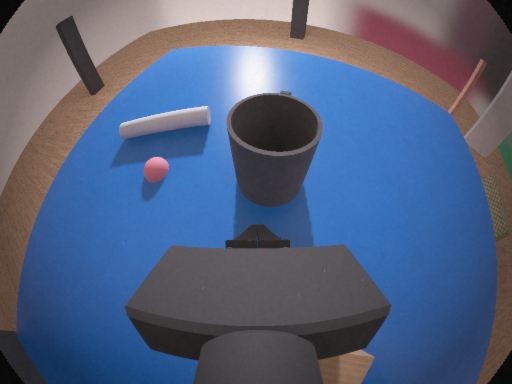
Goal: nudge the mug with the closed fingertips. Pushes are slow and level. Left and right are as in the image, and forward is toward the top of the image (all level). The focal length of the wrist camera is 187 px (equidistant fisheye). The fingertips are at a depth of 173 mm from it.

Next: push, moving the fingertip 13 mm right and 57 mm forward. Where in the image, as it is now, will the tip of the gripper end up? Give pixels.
(269, 175)

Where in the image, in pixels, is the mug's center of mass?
(273, 152)

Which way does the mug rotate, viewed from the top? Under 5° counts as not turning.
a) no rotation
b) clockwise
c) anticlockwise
a

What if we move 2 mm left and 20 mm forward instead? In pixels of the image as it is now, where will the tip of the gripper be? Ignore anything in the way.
(255, 207)

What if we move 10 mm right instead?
(268, 226)
